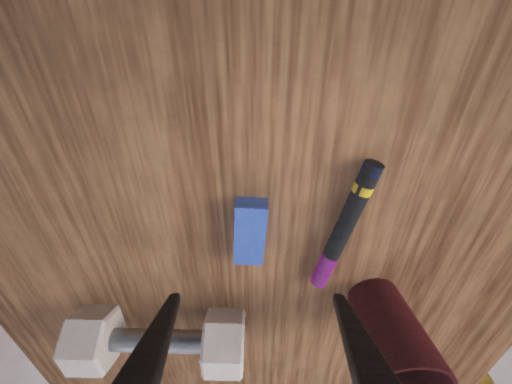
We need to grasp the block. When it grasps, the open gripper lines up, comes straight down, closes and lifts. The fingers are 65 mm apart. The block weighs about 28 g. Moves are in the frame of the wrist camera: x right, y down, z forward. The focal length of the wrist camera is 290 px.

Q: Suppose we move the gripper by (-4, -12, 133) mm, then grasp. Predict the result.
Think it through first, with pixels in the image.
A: Open fingertips: (215, 228) and (289, 228)
Their height above the table: 11 mm
Way in: clear.
The fingers overlap it by 6 mm from their tips.
Width at the pads: 27 mm
Once gripped, the pads press on it head-on.
Weight: about 28 g
Center of mass: (249, 232), 7 mm horizontally from the middle of where it's gripped
The pads can hold that.
Answer: It's held firmly, and lifts cleanly.
